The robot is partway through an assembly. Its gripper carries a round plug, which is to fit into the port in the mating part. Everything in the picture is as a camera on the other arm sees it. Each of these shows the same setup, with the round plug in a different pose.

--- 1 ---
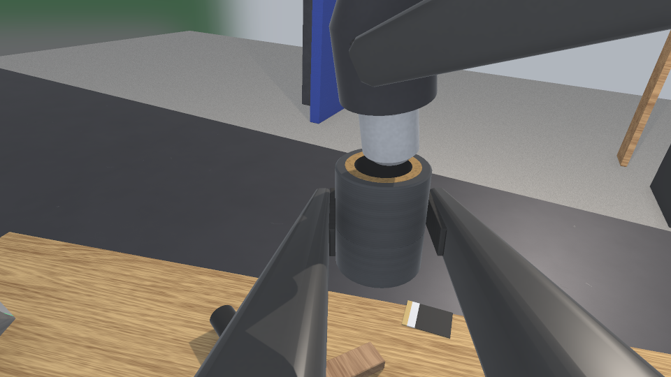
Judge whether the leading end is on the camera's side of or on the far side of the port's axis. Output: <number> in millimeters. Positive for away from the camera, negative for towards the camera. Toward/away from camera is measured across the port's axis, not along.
-0.6
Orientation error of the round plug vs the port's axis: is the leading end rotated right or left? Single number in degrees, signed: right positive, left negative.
6.3
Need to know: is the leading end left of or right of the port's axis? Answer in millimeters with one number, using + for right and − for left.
1.6
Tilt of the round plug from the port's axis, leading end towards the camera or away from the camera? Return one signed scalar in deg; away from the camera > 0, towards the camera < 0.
7.7
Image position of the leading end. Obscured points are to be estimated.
[391, 155]
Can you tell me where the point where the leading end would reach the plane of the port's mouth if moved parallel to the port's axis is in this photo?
[390, 166]

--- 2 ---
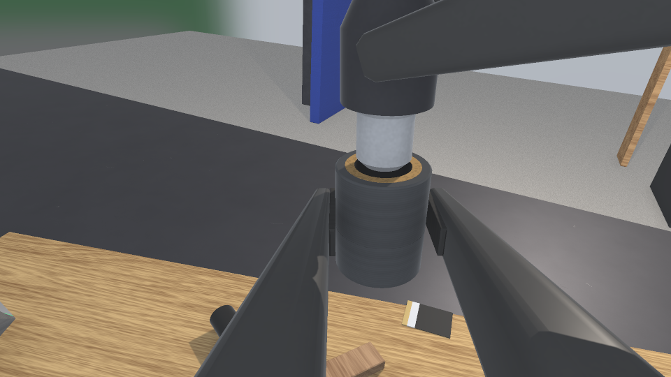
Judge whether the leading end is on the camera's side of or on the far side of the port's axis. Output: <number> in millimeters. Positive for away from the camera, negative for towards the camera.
0.0
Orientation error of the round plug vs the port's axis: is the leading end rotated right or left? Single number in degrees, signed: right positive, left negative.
0.0
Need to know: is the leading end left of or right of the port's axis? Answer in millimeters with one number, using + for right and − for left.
0.0
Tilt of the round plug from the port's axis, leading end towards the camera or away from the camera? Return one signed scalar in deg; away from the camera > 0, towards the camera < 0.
0.0
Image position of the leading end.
[383, 163]
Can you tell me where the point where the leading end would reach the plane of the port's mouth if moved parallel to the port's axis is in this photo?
[383, 165]
